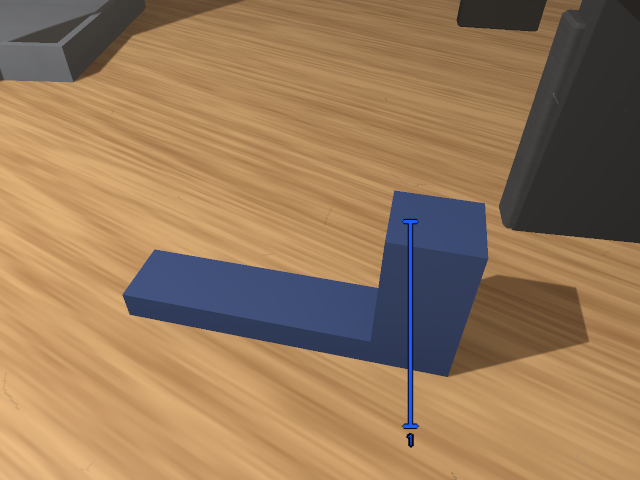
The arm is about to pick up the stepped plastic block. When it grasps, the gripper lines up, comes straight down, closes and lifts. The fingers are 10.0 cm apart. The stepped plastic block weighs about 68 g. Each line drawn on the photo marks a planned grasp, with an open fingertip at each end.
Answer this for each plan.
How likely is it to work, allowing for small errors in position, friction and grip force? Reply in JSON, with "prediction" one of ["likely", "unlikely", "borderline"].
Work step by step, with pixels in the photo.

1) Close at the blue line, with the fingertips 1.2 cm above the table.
Open fingertips: (410, 426) and (410, 221)
Way in: clear.
The fingers overlap it by 4.7 cm from their tips.
Width at the pads: 2.6 cm
Once gripped, the pads press on it head-on.
Weight: about 68 g
Center of mass: (349, 293), 2.3 cm horizontally from the middle of where it's gripped
The pads can hold that.
Answer: {"prediction": "likely"}
